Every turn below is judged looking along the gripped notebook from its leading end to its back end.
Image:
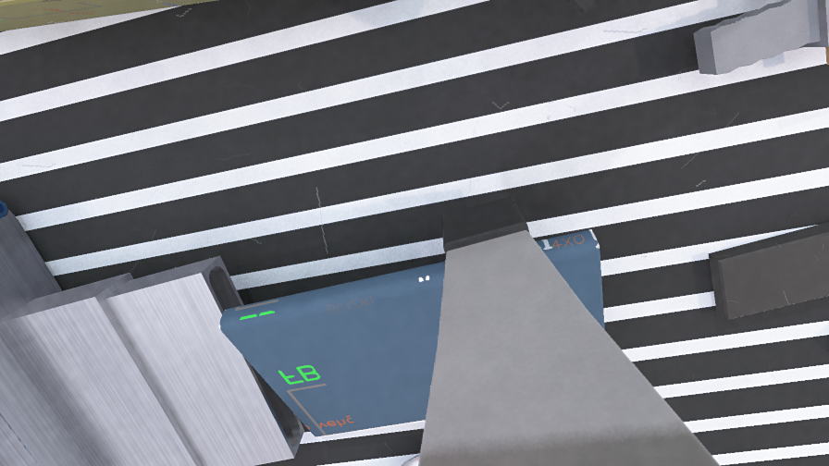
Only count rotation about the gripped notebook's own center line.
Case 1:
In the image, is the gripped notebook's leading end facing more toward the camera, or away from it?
Away

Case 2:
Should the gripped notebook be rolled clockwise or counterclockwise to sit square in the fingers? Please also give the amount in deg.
Counterclockwise, 18.6°
